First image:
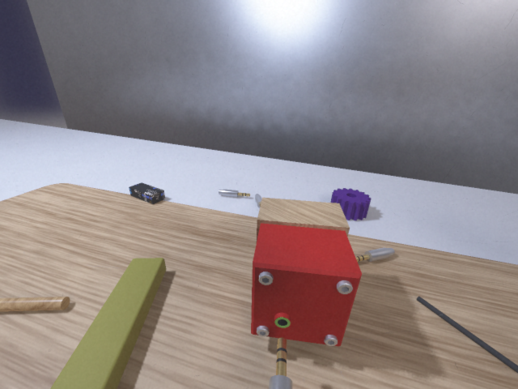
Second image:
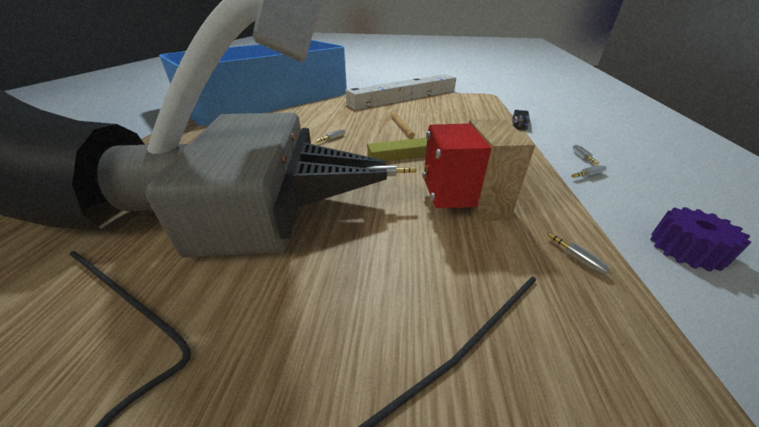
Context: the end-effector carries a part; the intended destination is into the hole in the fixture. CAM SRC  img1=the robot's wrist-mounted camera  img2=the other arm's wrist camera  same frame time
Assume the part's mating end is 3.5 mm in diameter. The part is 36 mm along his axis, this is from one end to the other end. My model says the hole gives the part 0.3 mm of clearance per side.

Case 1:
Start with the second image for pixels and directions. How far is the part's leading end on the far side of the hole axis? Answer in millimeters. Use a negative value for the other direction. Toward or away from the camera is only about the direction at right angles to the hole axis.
-0.1
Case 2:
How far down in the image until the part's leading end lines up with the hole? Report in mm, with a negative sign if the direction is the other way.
0.0
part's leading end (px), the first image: (282, 339)
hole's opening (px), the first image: (282, 322)
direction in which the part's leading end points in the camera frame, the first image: [0.12, -0.42, 0.90]
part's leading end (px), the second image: (415, 170)
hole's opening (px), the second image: (425, 169)
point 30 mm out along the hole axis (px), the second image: (382, 171)
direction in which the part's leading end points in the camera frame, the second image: [1.00, -0.04, 0.06]
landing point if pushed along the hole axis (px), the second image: (425, 169)
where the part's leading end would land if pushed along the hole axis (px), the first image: (282, 322)
